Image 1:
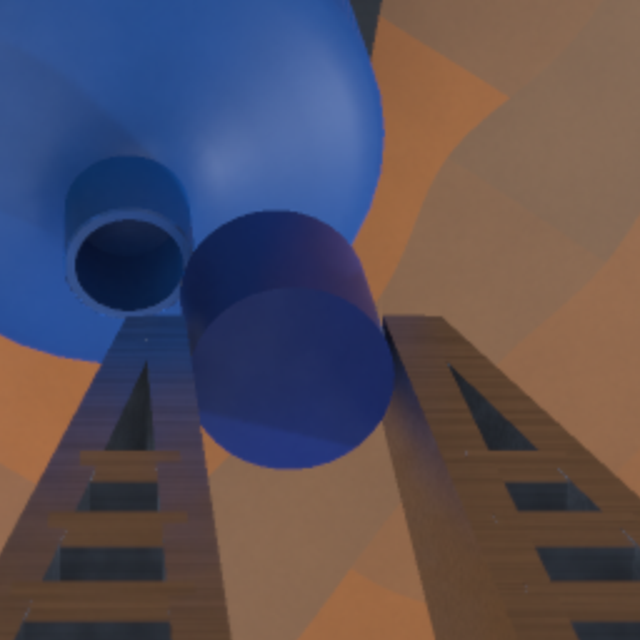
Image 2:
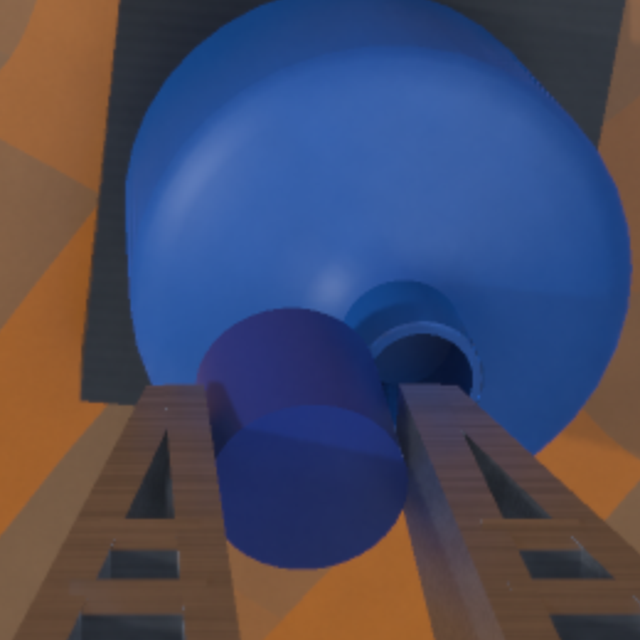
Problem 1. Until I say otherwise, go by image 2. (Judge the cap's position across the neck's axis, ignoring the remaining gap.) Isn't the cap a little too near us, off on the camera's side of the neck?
Yes
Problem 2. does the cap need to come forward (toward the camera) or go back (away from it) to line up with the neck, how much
back, 5 mm
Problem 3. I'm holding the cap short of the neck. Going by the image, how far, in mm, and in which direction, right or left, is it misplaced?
12 mm, left
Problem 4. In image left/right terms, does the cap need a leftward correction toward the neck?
No
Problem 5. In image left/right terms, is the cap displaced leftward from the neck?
Yes
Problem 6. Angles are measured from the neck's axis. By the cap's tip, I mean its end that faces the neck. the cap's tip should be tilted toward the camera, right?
no
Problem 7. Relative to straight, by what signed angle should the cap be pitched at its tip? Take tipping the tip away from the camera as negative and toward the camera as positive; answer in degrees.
-7°
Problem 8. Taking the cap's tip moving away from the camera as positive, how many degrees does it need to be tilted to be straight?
7°
